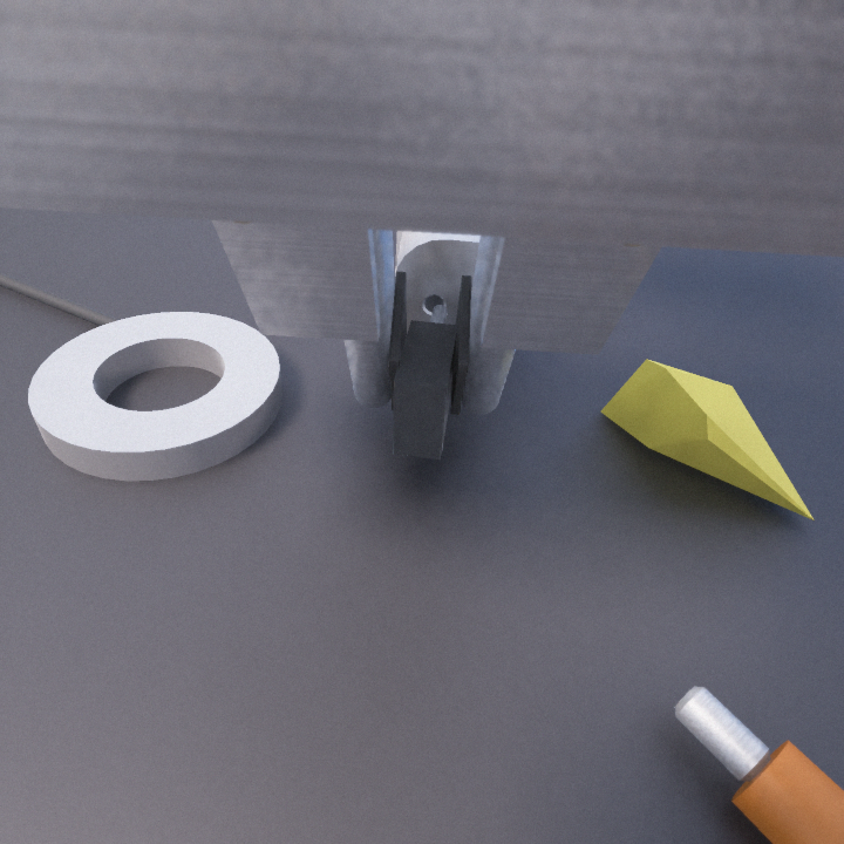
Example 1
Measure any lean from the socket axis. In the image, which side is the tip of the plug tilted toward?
Right
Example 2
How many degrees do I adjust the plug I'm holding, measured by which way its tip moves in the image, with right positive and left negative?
-5°
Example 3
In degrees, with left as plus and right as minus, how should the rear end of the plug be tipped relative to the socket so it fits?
-5°
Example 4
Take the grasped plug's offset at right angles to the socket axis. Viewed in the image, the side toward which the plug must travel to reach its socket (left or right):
Left
